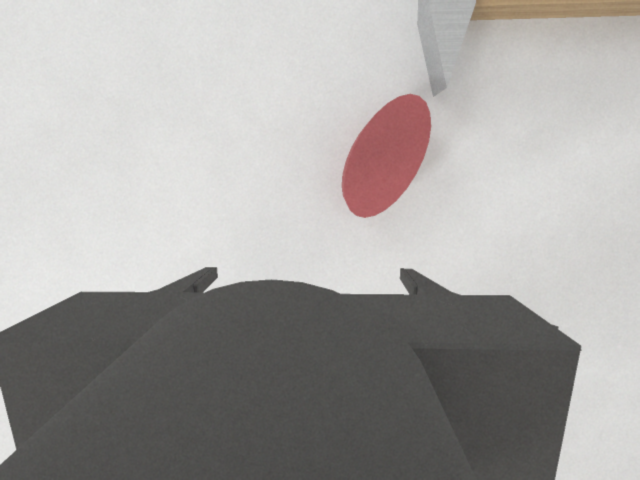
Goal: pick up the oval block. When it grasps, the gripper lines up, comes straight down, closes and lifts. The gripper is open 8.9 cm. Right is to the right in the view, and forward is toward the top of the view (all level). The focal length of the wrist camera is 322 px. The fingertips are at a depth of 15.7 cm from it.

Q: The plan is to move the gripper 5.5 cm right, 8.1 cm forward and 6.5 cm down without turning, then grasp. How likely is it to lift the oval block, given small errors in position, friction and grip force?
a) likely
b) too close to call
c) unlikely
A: c
